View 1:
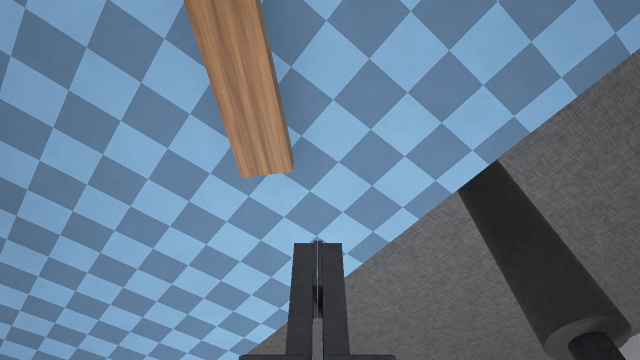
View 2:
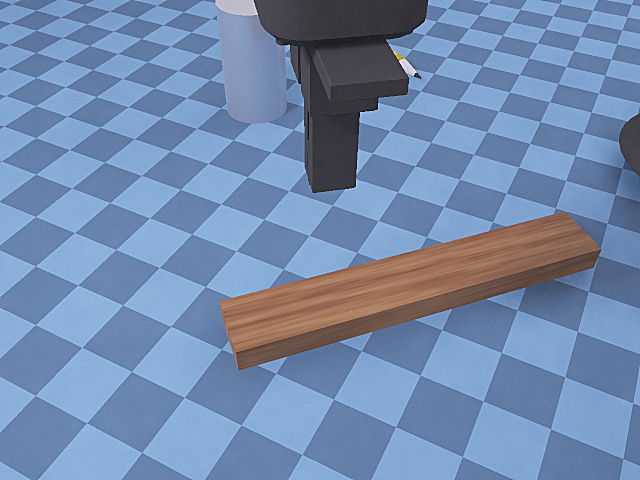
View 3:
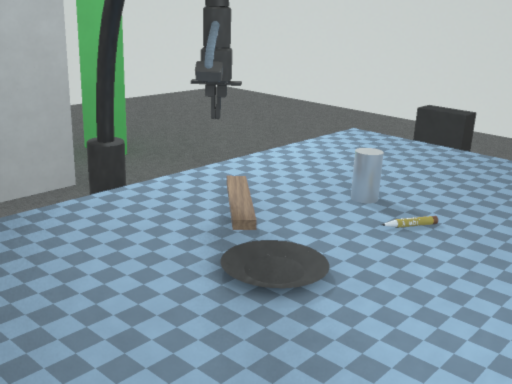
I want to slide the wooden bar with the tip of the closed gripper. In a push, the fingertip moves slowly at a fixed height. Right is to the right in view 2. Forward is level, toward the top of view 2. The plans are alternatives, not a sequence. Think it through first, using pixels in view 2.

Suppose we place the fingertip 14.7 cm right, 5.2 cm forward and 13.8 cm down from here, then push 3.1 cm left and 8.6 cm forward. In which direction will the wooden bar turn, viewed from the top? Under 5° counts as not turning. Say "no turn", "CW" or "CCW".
Center of mass: (417, 283)
Path: (565, 306) to (488, 213)
Looking along the push, its line passes 7.8 cm right of the center of mass.
Pushing on the right turns it counterclockwise.
Answer: CCW

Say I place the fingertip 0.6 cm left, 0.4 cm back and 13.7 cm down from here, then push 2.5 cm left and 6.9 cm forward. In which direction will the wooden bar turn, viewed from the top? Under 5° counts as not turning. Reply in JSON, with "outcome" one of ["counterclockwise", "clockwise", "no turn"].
Center of mass: (417, 283)
Path: (314, 384) to (275, 289)
Looking along the push, its line passes 8.5 cm left of the center of mass.
Pushing on the left turns it clockwise.
Answer: {"outcome": "clockwise"}

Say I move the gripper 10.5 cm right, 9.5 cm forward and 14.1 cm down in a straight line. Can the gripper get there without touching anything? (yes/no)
Path of the gripper's tip: (329, 180) to (482, 260)
Height above the table: 14.4 cm to 0.3 cm
After 18.0 cm, a finger hits the wooden bar at (486, 255).
Answer: no

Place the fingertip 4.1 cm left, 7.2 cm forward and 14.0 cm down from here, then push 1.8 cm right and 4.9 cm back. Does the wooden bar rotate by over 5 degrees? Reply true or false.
Center of mass: (417, 283)
Path: (260, 283) to (285, 346)
Looking along the push, its line passes 9.2 cm right of the center of mass.
Pushing on the right turns it counterclockwise.
Answer: true

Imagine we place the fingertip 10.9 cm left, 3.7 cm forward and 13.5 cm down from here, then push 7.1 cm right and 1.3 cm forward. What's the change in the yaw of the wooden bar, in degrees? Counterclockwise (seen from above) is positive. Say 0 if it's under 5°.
Center of mass: (417, 283)
Path: (140, 320) to (261, 304)
Looking along the push, its line passes 0.1 cm right of the center of mass.
That leaves almost no lever to turn it.
Answer: 0
